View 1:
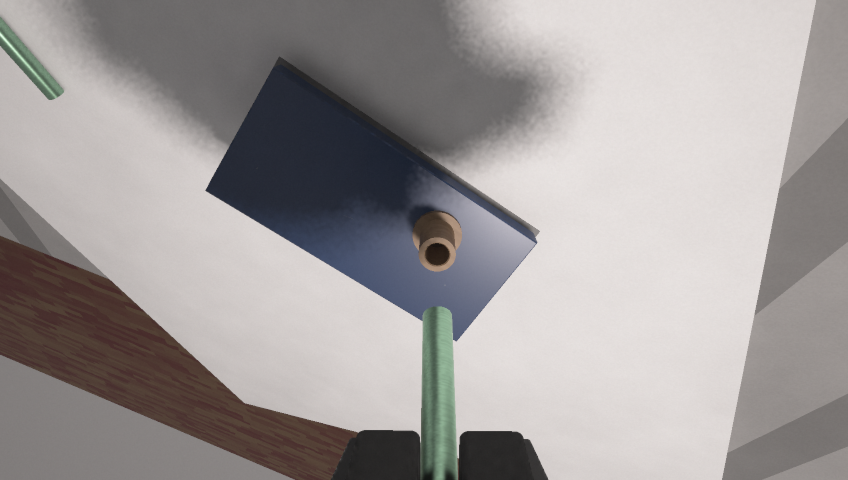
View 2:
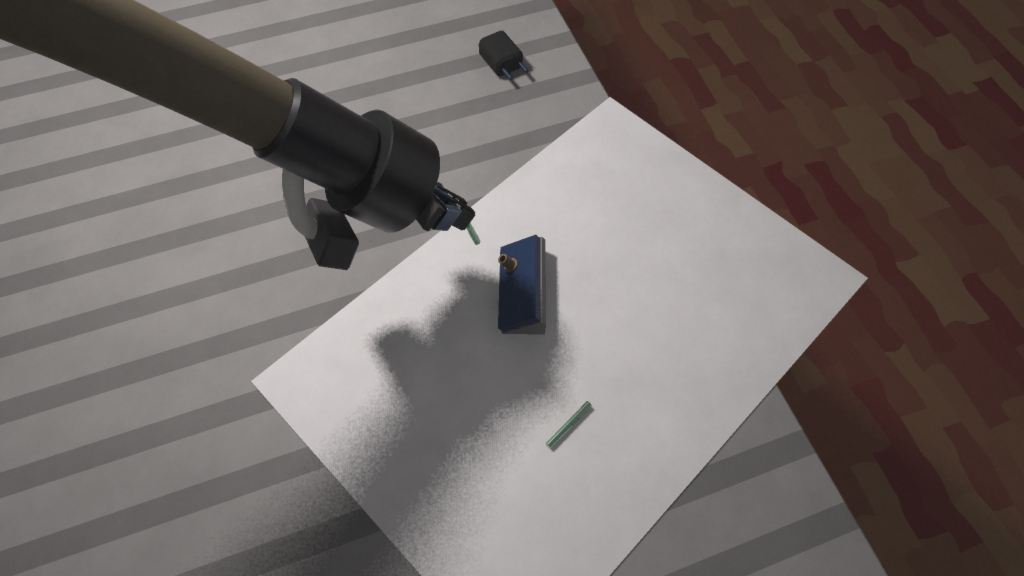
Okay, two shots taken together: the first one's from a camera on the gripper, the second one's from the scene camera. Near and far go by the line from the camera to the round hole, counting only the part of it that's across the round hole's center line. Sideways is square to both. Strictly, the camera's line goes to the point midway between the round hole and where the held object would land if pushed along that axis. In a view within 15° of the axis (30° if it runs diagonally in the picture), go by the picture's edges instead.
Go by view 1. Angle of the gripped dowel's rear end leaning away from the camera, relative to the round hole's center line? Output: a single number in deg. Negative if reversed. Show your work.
If it were straight, the gripped dowel would be seen about 30° from end-on
It's seen about 48° from end-on
Its rear end leans 48 - 30 = 18° away from the camera, so its tip points toward the camera
Answer: 18

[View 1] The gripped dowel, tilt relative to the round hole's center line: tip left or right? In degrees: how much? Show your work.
Tip at [437, 316]
20 mm back along its center line: [438, 408]
If it were straight, that would be at [437, 379]
The difference has a component of 1.1 px right
At about 6.25 px/mm, that's 1.1 / 6.25 = 0.2 mm
Its rear end leans asin(0.2 / 20) = 1° that way, so its tip points left
Answer: Left, 1 degree

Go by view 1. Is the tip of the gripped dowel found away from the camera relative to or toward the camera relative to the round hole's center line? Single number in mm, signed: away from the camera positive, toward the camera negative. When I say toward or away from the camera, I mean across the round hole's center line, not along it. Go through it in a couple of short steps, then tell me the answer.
View 1: tip at [437, 316], round hole at [437, 254]
View 2: tip at [477, 242], round hole at [502, 258]
Let g be the gap along the axis, d the offset away from view 1's camera, and s the offset to the right in view 1
s ≈ 0.1 mm
In view 1 it looks 11.7 mm out along the axis: 0.4 g + 0.92 d = 11.7
In view 2 it looks 24.2 mm out along the axis: 0.72 g - 0.11 d + 0.68 s = 24.2
Solving: g = 33.3 mm, d = -1.7 mm
Answer: -1.7
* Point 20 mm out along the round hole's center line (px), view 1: [437, 292]
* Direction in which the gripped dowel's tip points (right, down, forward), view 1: [0.01, -0.65, 0.76]
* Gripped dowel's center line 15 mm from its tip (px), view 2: [470, 229]
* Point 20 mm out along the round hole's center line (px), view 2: [488, 248]
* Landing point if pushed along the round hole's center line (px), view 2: [500, 260]
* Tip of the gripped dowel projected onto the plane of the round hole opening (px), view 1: [437, 248]

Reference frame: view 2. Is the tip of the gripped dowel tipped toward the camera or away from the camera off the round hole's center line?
Away

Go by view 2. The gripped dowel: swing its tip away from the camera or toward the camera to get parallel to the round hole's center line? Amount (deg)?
Toward, 3 degrees
